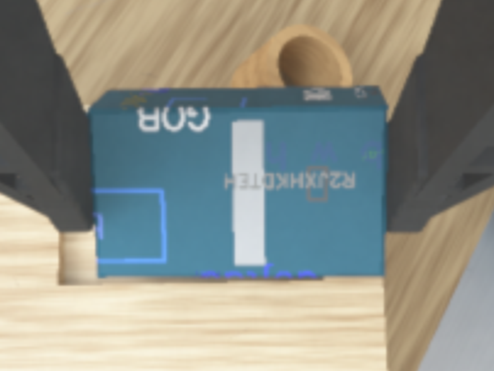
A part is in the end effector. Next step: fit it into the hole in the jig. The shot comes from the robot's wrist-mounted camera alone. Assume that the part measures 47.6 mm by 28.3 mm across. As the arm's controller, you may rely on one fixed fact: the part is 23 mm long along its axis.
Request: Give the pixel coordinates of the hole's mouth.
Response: x=190, y=204
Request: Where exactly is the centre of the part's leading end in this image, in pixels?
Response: x=244, y=165
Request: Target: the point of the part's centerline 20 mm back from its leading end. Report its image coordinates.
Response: x=238, y=191
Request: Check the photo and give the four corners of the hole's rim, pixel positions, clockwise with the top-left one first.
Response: x=61, y=130, x=319, y=125, x=324, y=280, x=57, y=285
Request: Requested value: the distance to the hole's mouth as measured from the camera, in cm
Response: 21.2 cm
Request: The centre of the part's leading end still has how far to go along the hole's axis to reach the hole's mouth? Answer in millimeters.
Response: 12.2 mm
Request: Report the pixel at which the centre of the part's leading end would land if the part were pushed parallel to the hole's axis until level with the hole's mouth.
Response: x=245, y=184
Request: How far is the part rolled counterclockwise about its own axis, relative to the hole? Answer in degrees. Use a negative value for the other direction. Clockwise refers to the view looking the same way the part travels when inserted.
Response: -1
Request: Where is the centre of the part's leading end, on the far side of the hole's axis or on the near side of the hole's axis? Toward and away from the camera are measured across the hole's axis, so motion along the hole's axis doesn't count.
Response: far side
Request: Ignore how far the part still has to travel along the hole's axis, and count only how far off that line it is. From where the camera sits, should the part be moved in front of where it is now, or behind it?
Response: in front
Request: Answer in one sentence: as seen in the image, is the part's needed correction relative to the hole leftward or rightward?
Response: Its needed correction is leftward.
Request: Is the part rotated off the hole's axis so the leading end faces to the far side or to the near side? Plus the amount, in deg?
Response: far side, 30 degrees
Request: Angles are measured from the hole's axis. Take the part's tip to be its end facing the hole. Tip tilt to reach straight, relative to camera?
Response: 30° toward the camera.
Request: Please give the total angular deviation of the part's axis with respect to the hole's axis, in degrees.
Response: 30 degrees
